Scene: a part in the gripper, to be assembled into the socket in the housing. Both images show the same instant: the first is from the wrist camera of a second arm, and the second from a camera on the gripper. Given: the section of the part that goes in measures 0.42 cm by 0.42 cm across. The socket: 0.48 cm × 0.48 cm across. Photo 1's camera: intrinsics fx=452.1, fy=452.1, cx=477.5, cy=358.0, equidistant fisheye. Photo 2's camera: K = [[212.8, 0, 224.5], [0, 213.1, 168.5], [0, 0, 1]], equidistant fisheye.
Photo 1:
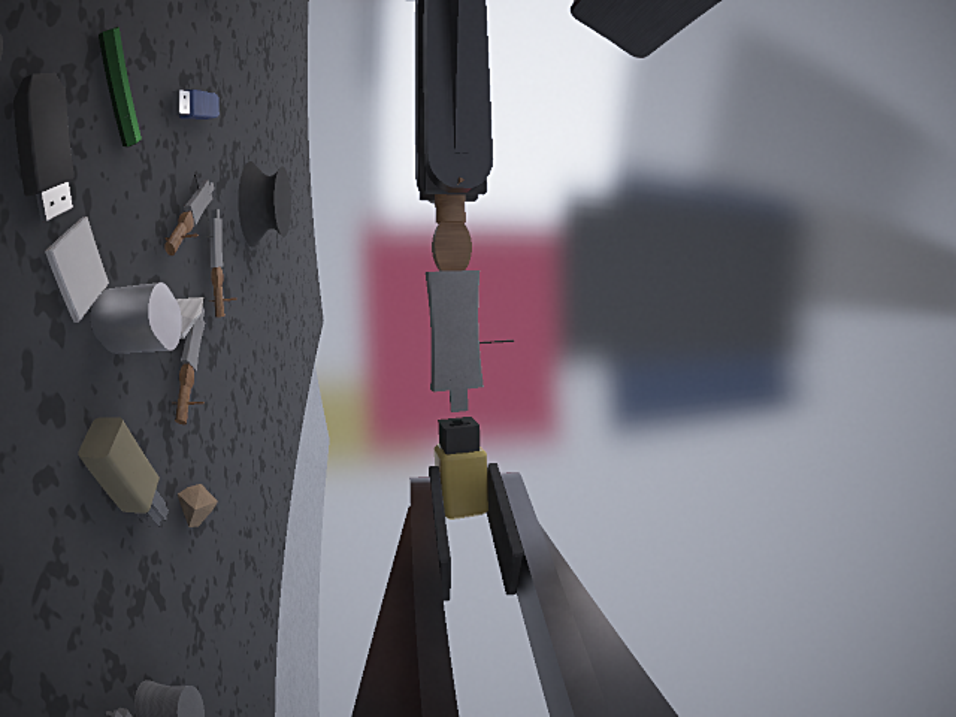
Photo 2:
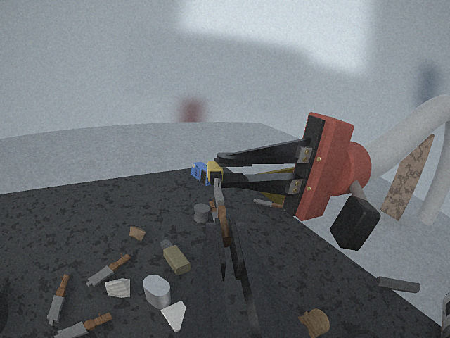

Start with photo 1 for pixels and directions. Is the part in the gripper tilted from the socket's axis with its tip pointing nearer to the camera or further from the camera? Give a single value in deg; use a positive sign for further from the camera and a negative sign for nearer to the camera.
0
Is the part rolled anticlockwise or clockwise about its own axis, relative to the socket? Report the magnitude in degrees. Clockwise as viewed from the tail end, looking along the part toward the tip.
Hard to tell from this view: probably between 32 degrees clockwise and 9 degrees anticlockwise. A closer look or another angle would help.
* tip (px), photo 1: [458, 409]
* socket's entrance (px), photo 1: [458, 422]
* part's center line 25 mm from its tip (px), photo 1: [453, 306]
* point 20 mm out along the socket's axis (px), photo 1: [454, 341]
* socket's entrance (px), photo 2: [216, 180]
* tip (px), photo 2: [216, 182]
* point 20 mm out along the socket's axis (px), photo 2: [218, 194]
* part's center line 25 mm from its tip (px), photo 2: [219, 201]
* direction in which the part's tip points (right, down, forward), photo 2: [-0.11, -0.43, 0.89]
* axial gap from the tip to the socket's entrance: 3.2 mm
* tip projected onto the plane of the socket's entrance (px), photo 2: [216, 180]
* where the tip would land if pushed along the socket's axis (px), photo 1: [458, 422]
